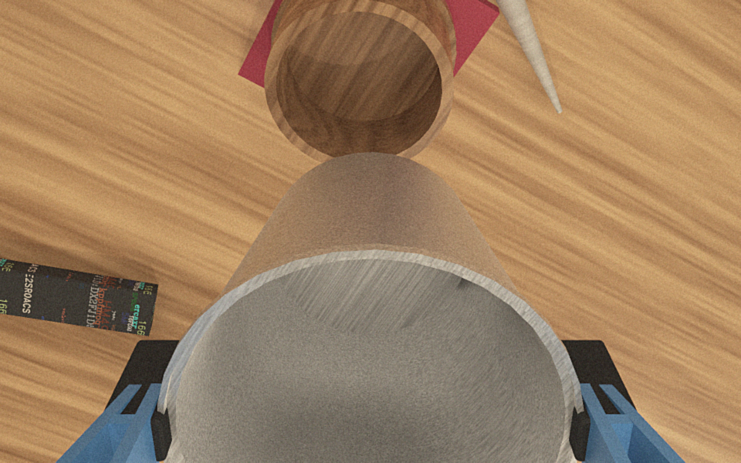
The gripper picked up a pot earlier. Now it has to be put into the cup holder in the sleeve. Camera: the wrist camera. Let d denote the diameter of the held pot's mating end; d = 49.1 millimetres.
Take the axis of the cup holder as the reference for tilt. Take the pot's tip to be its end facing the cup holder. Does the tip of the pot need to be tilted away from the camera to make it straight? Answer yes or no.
no
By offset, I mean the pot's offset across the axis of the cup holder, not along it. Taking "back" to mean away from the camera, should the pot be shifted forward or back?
forward
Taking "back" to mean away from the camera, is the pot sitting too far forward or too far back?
too far back
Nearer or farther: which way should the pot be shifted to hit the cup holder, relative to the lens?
Nearer
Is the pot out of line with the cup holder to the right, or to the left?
right
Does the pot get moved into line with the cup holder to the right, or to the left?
left
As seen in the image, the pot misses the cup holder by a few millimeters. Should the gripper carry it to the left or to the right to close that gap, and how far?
To the left, 7 mm
